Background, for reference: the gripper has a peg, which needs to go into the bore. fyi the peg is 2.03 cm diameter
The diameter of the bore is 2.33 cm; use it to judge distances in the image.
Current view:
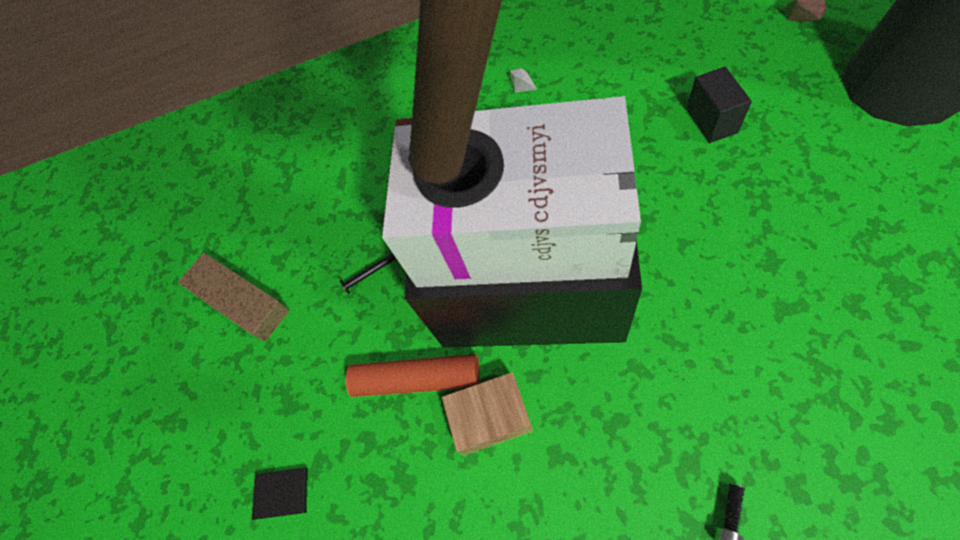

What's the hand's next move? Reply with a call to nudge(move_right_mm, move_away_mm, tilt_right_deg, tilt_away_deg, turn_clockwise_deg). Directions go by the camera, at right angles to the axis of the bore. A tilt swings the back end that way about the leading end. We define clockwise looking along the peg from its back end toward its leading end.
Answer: nudge(7.3, 4.4, -17, 9, 0)
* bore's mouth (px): [457, 165]
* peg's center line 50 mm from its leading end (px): [450, 63]
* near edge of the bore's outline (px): [465, 187]
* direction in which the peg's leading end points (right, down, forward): [-0.17, 0.36, 0.92]
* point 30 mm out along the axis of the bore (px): [440, 114]
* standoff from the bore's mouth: 12.9 mm
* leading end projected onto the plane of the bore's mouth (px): [443, 179]
